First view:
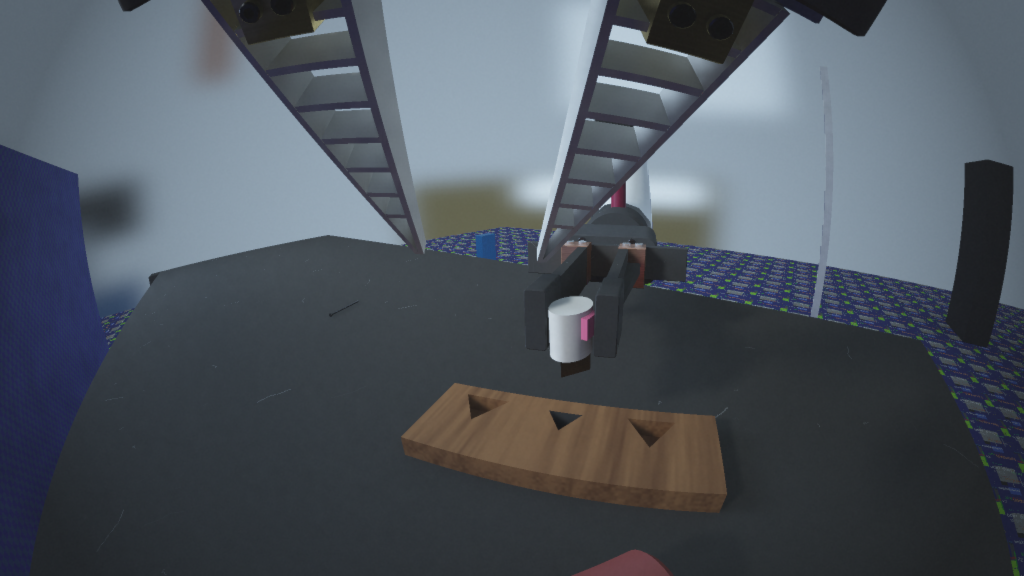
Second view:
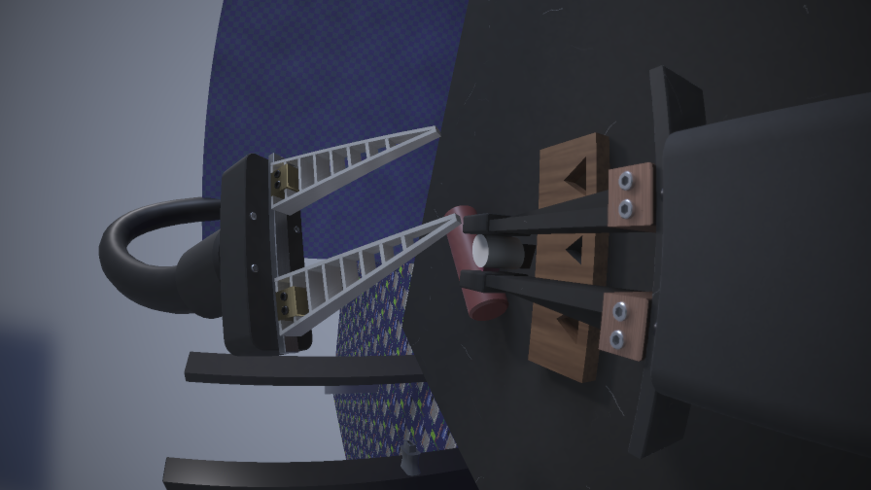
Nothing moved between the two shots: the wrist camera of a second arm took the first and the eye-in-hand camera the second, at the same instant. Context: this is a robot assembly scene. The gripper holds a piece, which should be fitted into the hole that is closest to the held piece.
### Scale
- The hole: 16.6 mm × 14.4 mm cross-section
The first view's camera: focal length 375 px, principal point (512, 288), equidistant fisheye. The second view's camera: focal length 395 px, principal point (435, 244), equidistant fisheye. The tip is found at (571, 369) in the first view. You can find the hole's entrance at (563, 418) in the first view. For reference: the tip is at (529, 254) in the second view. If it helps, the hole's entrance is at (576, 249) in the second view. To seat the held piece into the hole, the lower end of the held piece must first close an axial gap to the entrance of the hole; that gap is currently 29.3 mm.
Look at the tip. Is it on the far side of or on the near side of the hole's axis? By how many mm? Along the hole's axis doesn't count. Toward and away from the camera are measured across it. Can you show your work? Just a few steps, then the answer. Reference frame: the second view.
The second view: tip at (529, 254), hole at (576, 249)
The first view: tip at (571, 369), hole at (563, 418)
Let g be the gap along the axis, d the offset away from the second view's camera, and s the offset downward in the second view
s ≈ 4.0 mm
In the second view it looks 24.5 mm out along the axis: 0.74 g + 0.67 d - 0.01 s = 24.5
In the first view it looks 20.8 mm out along the axis: 0.81 g - 0.57 d - 0.14 s = 20.8
Solving: g = 29.3 mm, d = 4.2 mm
So: Far side, 4.2 mm

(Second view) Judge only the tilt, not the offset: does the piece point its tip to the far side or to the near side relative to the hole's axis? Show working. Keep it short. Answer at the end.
Tip at (529, 254)
20 mm back along its center line: (496, 251)
If it were straight, that would be at (497, 252)
The difference has a component of 1.4 px to the far side
At about 1.01 px/mm, that's 1.4 / 1.01 = 1.4 mm
Its tail end leans asin(1.4 / 20) = 4° that way, so its tip points to the near side
So: Near side

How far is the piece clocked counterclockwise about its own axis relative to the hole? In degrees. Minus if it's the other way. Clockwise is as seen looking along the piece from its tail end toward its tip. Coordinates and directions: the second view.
-21
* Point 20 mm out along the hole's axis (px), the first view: (564, 382)
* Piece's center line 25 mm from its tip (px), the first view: (571, 315)
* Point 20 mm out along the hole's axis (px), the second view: (548, 247)
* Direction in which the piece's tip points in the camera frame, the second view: [0.95, 0.07, 0.30]
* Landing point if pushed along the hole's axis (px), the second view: (570, 256)
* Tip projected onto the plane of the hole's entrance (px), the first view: (569, 424)
